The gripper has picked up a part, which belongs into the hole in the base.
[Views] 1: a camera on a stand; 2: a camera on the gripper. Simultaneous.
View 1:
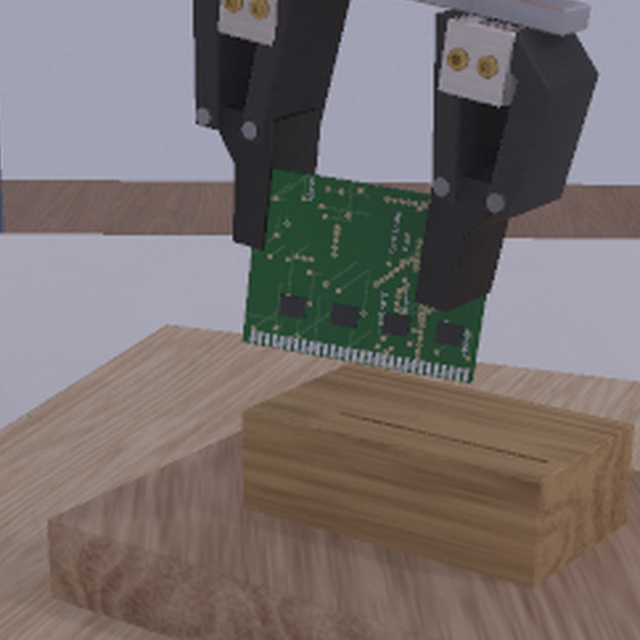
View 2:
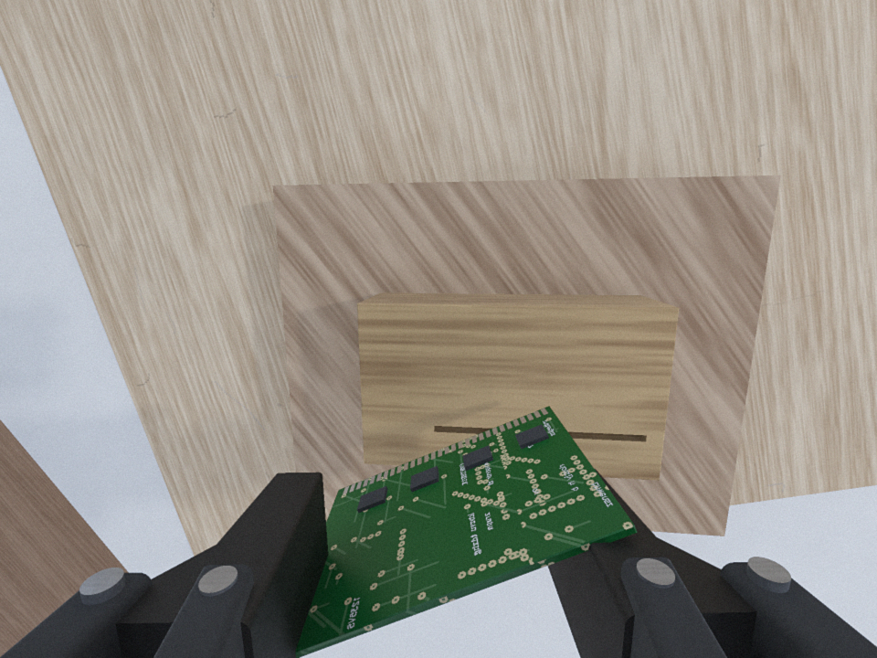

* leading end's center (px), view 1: [356, 362]
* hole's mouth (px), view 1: [440, 436]
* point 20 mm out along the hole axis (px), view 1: [443, 363]
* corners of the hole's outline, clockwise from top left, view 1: [340, 414], [344, 412], [547, 460], [543, 462]
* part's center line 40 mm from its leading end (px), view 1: [375, 217]
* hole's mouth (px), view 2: [537, 433]
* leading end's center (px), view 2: [443, 450]
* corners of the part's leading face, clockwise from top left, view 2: [342, 488], [545, 406], [547, 412], [344, 492]
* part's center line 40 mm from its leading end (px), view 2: [447, 559]
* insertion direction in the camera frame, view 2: [0.11, -0.20, 0.97]
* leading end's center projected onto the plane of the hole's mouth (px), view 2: [447, 427]
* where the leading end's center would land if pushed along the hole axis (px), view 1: [355, 415]
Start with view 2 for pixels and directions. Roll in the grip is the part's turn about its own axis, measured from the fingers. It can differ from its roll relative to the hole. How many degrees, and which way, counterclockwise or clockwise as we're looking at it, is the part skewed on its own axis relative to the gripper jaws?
23 degrees counterclockwise
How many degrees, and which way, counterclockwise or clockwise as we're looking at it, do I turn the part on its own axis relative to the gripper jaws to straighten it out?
23 degrees clockwise
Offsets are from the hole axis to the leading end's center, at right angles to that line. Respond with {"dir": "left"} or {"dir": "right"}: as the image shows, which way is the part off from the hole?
{"dir": "left"}
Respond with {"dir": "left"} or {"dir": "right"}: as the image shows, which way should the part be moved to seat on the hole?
{"dir": "right"}
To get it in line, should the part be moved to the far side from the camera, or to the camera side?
To the far side from the camera, 2.2 mm.
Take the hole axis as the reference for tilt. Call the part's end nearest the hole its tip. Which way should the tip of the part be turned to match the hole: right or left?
Right
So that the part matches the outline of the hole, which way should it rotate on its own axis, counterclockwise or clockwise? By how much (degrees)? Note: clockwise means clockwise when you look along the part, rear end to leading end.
clockwise, 23 deg
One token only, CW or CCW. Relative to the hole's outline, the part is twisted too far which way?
CCW
